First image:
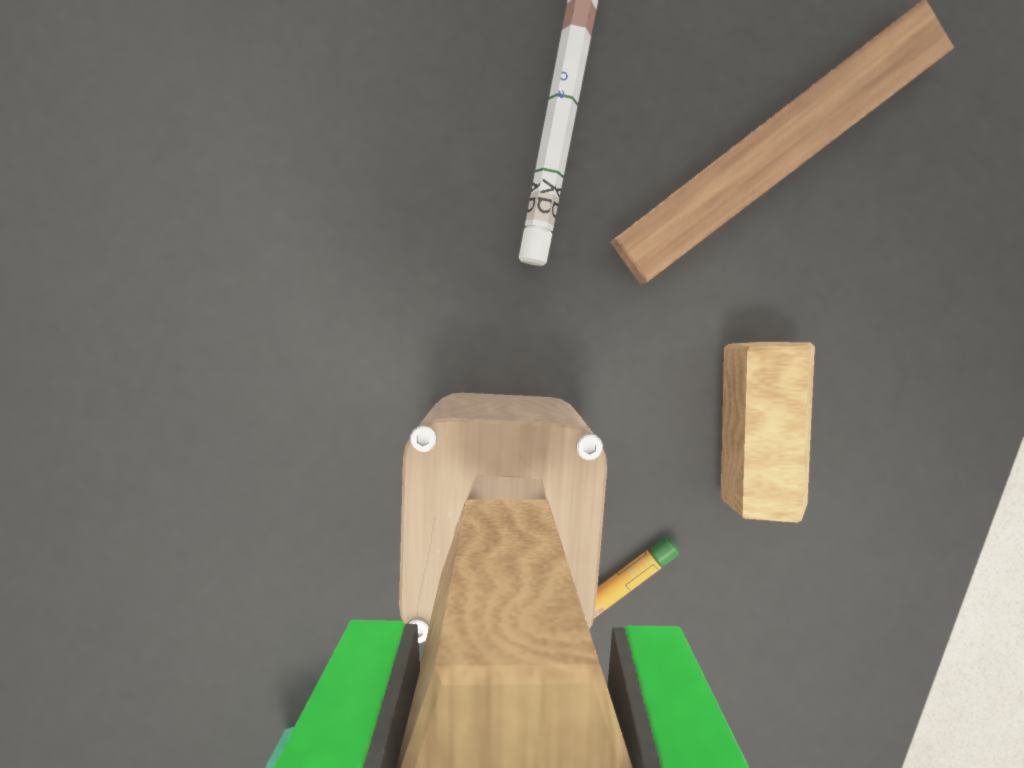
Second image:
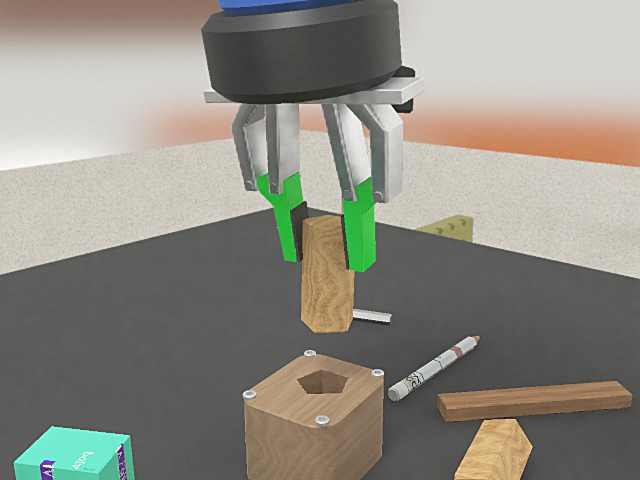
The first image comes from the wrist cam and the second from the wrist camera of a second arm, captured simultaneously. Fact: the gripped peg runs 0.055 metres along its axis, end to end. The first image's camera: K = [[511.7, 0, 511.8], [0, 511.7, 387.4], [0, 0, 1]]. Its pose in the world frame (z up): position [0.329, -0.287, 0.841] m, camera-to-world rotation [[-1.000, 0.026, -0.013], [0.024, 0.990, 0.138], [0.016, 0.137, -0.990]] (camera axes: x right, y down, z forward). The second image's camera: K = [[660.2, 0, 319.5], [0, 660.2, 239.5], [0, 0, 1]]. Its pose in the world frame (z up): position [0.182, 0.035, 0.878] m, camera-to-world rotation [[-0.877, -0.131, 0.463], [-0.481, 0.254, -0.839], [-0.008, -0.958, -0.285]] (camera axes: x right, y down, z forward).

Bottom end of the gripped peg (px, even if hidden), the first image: [506, 551]
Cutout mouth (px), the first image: [506, 519]
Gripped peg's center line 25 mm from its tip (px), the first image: [509, 617]
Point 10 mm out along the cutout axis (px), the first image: [506, 535]
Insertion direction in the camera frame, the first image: [-0.02, -0.14, 0.99]
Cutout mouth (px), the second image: [323, 381]
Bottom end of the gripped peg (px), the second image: [327, 324]
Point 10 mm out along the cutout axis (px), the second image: [322, 364]
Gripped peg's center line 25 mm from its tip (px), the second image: [329, 278]
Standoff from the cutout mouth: 30.0 mm
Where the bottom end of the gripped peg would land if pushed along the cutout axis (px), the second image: [328, 377]
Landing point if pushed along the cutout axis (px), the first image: [505, 499]
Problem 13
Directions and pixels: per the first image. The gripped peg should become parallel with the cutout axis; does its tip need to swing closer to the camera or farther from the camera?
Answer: Closer
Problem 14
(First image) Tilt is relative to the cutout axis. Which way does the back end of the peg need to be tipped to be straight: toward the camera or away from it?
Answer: The back end needs to be tipped away from the camera.
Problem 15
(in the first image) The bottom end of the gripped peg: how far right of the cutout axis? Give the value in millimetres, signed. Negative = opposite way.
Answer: -0.1
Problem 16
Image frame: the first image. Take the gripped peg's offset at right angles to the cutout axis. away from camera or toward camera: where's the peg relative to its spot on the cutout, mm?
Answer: toward camera, 5.5 mm
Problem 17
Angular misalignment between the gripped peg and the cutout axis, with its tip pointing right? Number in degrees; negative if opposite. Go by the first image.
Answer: -1
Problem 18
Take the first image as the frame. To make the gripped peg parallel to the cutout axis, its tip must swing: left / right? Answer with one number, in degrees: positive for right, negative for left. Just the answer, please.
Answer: 1
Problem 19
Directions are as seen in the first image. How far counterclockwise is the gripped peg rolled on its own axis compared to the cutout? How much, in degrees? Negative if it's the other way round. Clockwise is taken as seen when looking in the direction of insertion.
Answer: 3
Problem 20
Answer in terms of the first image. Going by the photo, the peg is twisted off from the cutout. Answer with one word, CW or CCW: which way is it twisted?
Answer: CCW
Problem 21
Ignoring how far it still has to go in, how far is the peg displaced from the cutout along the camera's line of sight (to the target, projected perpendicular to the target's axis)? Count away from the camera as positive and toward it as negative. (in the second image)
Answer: +4.8 mm
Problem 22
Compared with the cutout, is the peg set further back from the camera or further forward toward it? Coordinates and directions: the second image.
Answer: Further back
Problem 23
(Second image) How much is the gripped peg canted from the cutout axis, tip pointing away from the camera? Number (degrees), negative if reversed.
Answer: -1
